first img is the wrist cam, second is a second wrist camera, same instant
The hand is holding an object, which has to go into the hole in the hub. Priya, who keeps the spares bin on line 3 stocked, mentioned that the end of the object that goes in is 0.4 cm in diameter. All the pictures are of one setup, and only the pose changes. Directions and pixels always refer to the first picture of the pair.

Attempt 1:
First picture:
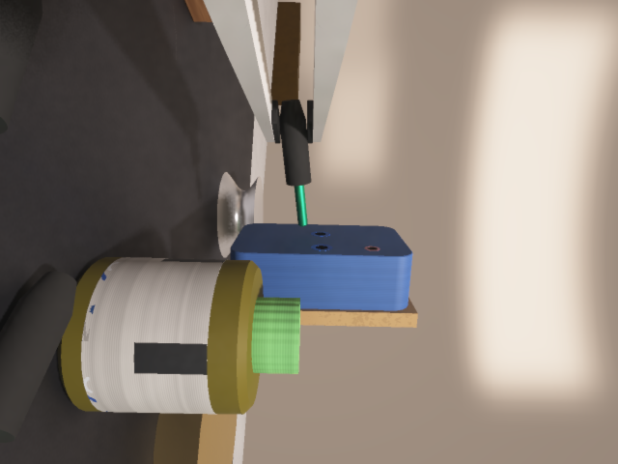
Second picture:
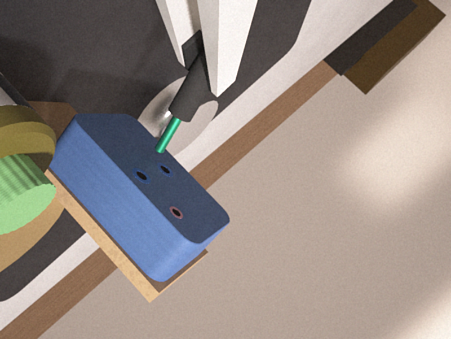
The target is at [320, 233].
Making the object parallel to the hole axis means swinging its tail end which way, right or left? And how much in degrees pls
right, 6.3°

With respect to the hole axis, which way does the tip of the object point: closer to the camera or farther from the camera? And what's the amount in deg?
farther, 6.7°

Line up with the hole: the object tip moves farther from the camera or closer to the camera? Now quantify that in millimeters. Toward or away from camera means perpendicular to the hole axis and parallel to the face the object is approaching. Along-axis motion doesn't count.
closer, 0.2 mm
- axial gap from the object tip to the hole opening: 3.4 mm

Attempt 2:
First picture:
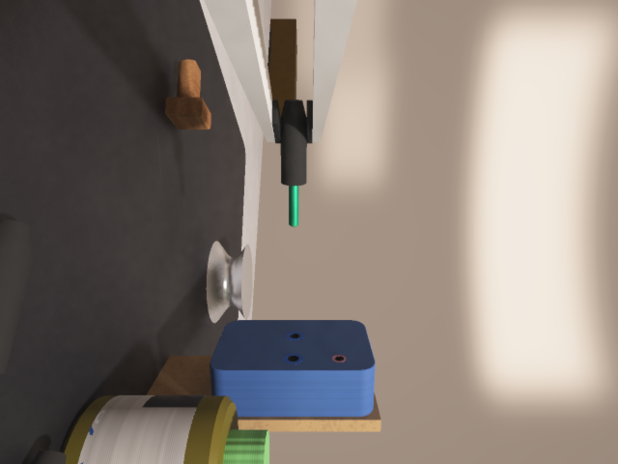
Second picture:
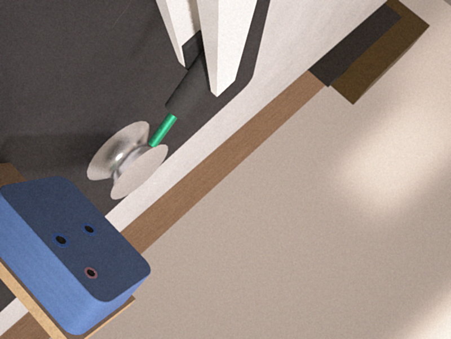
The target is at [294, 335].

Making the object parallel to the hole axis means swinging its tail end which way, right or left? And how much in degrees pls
left, 0.4°

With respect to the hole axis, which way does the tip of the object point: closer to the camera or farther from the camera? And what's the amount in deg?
farther, 7.5°

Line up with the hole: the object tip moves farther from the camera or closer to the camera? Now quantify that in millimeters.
farther, 3.3 mm
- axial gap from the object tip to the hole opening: 51.3 mm

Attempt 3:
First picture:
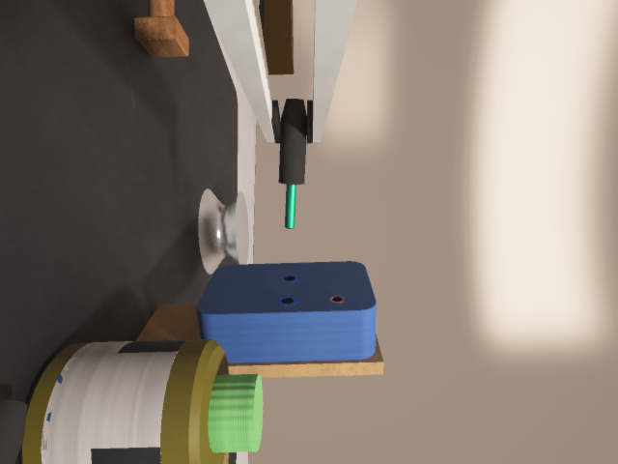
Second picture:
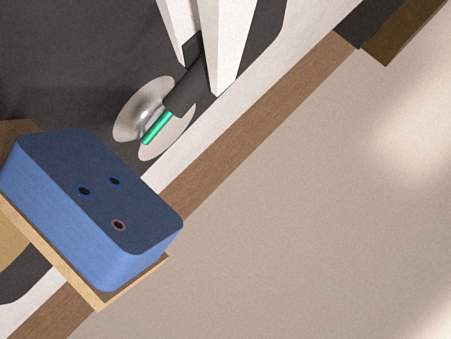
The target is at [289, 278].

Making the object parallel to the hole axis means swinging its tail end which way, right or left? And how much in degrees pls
left, 5.2°

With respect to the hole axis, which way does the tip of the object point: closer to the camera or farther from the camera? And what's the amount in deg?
closer, 5.4°

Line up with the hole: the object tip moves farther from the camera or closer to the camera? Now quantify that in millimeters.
closer, 0.5 mm
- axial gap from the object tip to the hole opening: 21.8 mm
